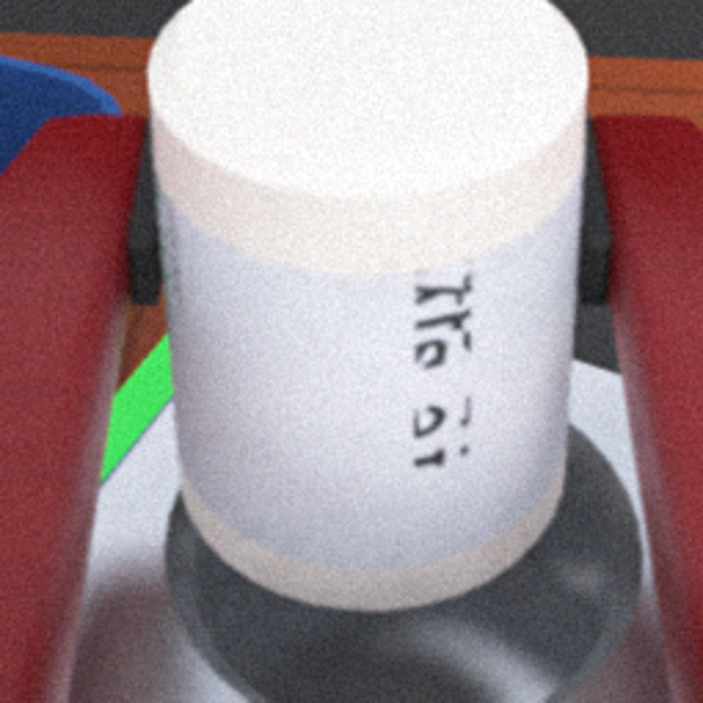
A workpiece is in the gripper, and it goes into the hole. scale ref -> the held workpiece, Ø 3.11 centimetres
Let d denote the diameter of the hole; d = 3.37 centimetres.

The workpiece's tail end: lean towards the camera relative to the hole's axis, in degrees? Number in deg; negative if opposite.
-1

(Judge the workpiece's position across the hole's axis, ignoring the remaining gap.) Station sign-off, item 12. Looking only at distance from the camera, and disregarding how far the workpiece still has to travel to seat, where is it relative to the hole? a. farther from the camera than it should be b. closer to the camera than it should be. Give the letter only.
a

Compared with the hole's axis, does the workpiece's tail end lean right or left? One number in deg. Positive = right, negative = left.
0

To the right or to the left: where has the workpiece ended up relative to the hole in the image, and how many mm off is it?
To the left, 2.6 mm
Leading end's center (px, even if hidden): (371, 470)
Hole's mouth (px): (403, 535)
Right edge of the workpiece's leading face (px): (538, 471)
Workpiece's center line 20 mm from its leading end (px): (369, 278)
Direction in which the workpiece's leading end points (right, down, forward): [0.01, 0.88, 0.47]
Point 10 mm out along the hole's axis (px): (404, 443)
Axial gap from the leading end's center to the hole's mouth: 1.3 mm
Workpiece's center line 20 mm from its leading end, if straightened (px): (372, 281)
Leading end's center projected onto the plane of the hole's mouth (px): (371, 482)
